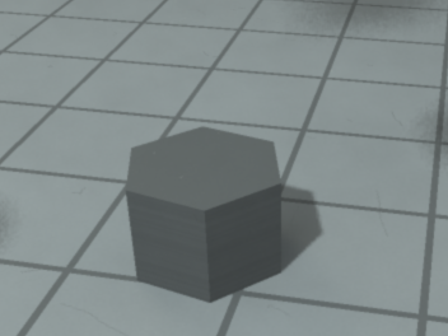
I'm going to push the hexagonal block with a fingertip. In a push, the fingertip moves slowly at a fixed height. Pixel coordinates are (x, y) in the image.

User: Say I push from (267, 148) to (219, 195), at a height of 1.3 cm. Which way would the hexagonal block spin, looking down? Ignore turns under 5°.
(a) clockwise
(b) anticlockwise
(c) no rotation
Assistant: c
